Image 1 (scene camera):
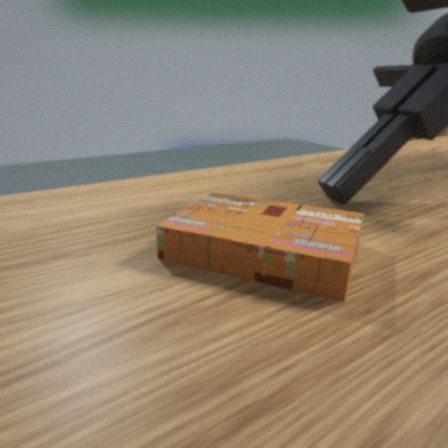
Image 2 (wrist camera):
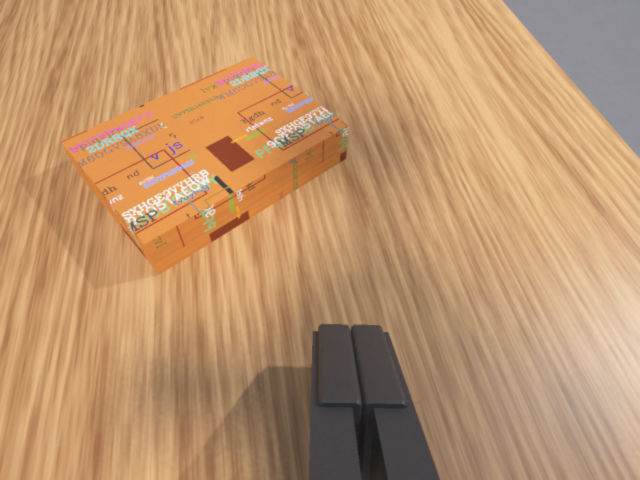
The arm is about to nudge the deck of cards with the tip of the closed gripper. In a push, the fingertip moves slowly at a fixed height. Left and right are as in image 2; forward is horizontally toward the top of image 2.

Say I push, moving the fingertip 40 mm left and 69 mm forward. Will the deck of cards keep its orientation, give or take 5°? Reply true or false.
true
